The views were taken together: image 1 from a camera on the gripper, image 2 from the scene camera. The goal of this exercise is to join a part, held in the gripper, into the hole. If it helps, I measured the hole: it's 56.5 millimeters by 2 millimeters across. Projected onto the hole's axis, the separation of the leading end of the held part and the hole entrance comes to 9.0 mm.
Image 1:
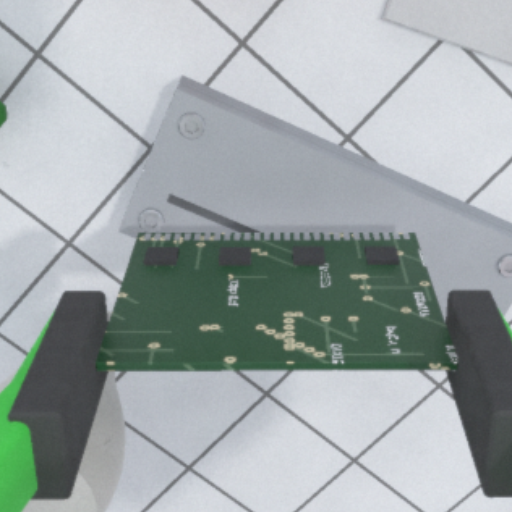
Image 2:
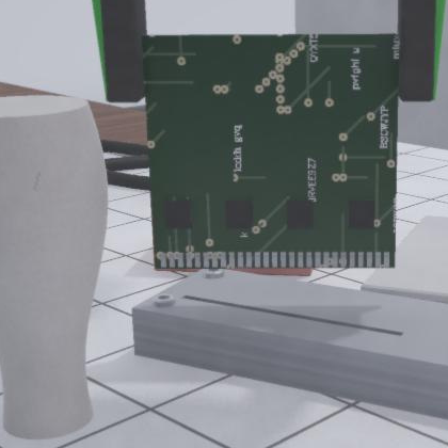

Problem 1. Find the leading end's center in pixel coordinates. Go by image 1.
[276, 235]

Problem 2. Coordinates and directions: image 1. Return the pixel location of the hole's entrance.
[290, 249]

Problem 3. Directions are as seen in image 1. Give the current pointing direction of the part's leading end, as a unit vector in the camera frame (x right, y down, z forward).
[-0.01, -0.46, 0.89]

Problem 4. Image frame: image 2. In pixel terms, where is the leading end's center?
[274, 267]

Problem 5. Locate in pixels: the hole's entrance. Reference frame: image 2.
[286, 314]

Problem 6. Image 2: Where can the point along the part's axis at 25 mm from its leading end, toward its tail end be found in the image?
[272, 163]

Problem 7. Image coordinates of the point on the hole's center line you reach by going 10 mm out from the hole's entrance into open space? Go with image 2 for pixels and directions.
[286, 273]

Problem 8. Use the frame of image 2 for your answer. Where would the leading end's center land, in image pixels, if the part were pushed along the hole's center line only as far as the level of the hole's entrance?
[275, 303]

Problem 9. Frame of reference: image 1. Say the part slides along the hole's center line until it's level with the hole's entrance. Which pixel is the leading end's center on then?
[276, 219]

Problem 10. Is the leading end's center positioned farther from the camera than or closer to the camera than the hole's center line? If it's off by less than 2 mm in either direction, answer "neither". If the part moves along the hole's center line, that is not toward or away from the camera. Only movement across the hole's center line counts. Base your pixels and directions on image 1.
Closer

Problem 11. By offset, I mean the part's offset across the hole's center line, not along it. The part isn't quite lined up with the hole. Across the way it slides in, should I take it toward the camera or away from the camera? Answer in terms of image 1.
away

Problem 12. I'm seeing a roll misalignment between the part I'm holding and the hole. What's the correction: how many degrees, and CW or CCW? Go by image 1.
25° CW

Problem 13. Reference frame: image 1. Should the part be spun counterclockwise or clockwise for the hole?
Clockwise

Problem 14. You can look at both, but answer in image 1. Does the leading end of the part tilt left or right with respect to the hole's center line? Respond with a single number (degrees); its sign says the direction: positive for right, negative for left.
0

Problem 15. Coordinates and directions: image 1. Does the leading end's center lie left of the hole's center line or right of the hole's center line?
Left

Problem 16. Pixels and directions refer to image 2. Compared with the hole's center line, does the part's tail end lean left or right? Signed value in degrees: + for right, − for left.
0
